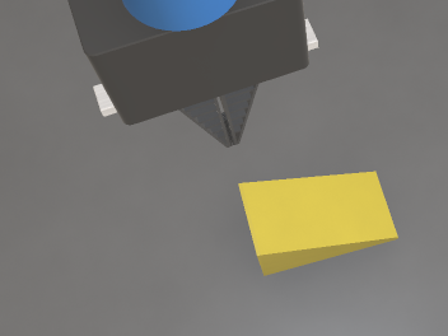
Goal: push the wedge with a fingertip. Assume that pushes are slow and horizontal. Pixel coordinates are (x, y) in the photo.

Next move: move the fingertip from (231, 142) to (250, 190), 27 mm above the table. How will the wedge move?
It slides, and turns counterclockwise by about 5° (seen from above).
